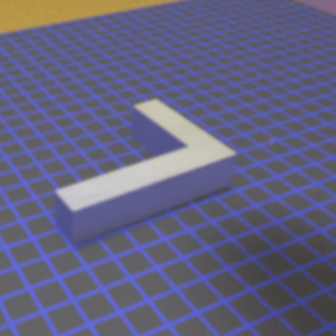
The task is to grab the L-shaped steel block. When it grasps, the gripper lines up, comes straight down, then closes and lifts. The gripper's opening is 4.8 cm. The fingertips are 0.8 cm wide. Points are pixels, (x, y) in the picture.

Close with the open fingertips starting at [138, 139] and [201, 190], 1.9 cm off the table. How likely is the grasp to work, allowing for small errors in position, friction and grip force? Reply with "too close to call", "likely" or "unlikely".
too close to call
